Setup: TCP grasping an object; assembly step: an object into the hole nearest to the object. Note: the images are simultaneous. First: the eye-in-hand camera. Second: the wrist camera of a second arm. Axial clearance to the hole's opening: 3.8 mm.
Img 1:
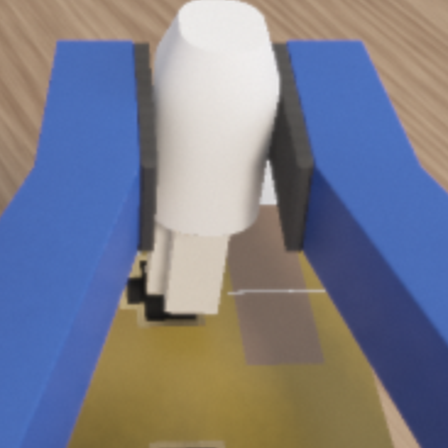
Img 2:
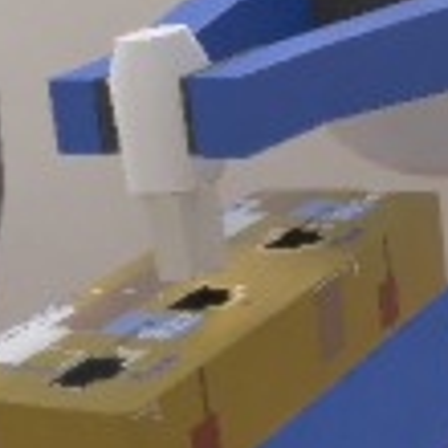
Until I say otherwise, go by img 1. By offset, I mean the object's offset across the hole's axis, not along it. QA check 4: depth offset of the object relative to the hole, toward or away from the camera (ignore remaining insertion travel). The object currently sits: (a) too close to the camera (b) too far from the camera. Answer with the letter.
a

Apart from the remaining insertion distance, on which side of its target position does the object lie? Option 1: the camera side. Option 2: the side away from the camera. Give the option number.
1

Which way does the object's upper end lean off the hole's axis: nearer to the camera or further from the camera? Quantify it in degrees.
further, 0.8°

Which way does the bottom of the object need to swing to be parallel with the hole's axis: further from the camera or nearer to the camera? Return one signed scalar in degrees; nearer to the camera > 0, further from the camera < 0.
-0.8

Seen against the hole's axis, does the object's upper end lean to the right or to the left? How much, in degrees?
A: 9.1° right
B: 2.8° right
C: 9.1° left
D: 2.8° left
B

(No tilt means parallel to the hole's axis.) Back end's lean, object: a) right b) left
a
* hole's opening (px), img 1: (167, 289)
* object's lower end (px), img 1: (188, 283)
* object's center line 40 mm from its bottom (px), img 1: (222, 25)
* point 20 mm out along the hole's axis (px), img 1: (173, 174)
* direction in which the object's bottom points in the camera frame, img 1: [-0.05, 0.81, 0.59]
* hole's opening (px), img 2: (201, 298)
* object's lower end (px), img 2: (195, 270)
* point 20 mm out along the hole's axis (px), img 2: (186, 180)
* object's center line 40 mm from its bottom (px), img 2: (152, 32)
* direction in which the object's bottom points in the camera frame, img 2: [0.17, 0.96, 0.22]
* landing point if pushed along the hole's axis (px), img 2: (198, 292)
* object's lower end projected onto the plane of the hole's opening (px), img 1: (186, 304)
